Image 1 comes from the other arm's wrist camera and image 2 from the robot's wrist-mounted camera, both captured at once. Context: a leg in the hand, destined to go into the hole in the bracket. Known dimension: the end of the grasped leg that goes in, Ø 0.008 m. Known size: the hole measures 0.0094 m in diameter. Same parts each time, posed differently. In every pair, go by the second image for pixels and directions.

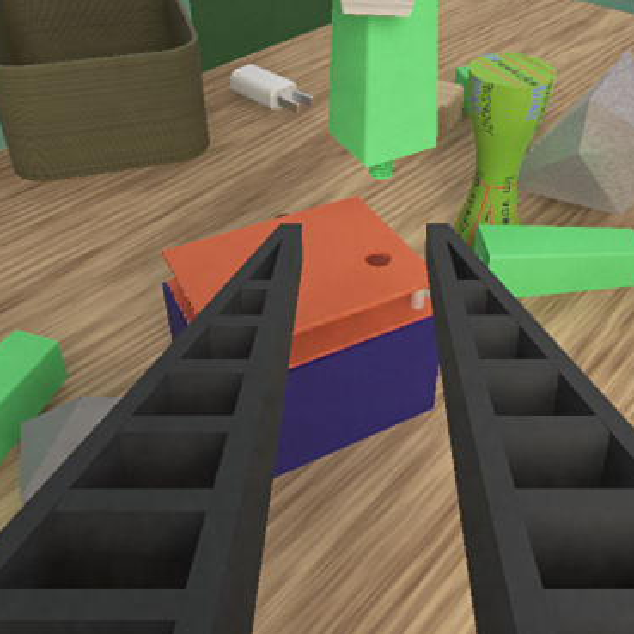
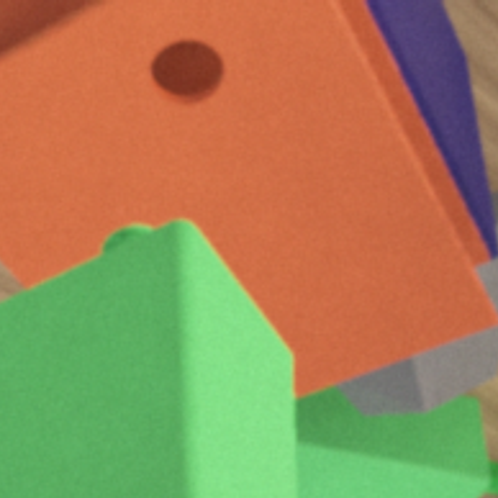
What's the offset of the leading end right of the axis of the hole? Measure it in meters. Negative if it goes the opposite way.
-0.0061

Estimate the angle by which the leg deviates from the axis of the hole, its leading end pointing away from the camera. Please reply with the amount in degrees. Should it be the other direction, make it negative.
-1

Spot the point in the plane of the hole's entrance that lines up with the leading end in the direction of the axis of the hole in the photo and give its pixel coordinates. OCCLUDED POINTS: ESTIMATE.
(137,74)

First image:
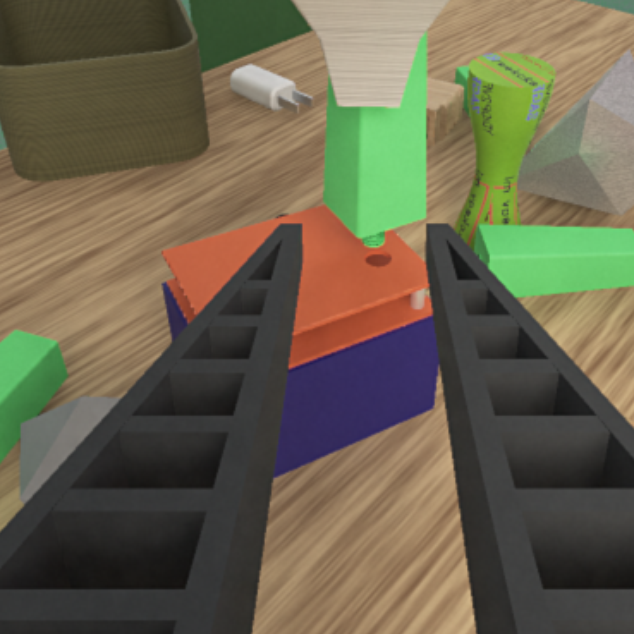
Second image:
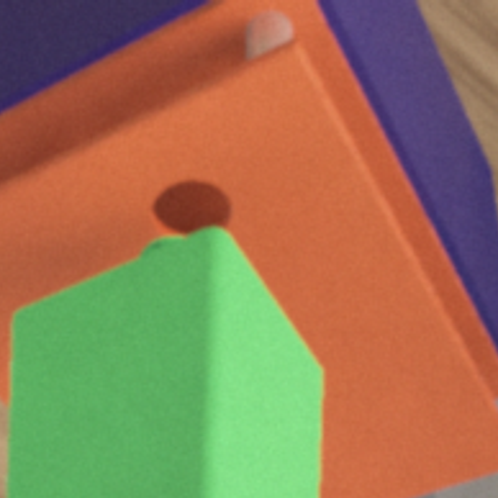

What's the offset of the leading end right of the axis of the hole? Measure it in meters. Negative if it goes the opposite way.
-0.0021

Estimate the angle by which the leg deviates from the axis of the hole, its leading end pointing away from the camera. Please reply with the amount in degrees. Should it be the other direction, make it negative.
-1

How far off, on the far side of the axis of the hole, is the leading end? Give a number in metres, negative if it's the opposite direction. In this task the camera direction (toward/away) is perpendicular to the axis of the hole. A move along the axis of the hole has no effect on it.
0.0018

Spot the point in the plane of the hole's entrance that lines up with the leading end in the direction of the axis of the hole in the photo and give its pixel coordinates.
(173,225)
